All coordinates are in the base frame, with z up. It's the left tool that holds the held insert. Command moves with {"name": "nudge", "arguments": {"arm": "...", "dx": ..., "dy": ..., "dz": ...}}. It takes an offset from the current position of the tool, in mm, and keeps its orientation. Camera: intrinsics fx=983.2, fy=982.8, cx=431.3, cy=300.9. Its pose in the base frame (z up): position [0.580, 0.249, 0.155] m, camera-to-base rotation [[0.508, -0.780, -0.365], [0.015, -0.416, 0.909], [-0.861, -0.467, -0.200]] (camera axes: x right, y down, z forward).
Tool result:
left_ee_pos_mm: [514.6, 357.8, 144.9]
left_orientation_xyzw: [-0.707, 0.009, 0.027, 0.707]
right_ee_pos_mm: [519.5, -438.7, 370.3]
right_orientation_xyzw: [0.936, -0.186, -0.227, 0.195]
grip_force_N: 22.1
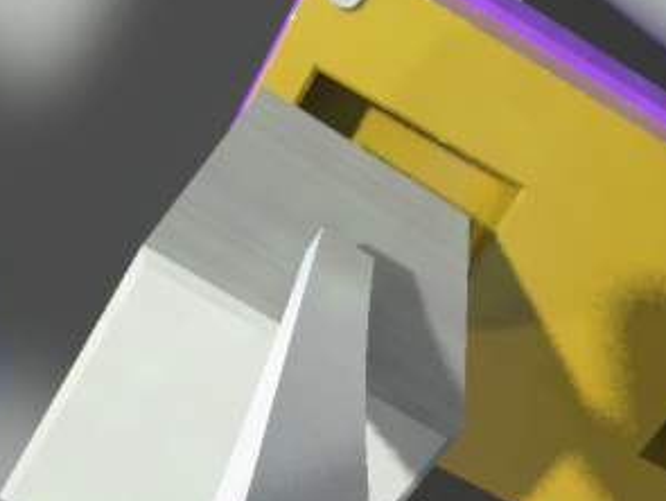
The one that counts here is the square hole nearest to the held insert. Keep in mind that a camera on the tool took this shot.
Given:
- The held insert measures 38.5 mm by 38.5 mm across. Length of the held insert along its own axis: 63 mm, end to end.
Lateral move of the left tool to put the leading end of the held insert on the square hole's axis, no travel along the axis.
{"name": "nudge", "arguments": {"arm": "left", "dx": 2.9, "dy": 0.0, "dz": -8.0}}
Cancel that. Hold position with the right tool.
{"name": "nudge", "arguments": {"arm": "right", "dx": 0.0, "dy": 0.0, "dz": 0.0}}
